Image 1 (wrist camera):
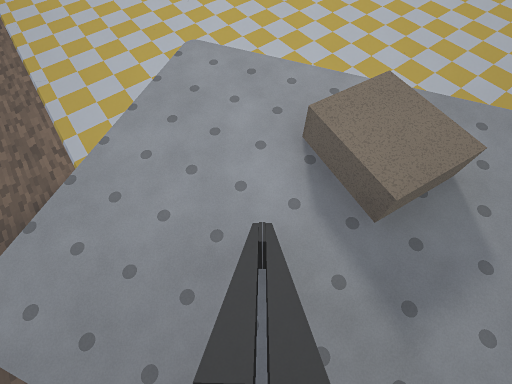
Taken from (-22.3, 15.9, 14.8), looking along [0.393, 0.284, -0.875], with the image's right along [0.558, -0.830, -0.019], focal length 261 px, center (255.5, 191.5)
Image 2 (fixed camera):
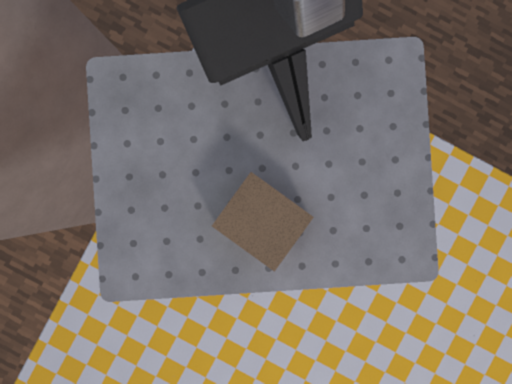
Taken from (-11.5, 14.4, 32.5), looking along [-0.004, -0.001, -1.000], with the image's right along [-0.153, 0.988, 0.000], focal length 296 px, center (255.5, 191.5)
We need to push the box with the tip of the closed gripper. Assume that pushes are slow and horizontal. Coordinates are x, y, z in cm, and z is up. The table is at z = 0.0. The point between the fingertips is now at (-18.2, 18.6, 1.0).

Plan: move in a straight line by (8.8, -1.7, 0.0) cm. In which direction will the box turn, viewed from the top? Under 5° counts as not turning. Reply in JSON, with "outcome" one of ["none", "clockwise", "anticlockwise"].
{"outcome": "clockwise"}
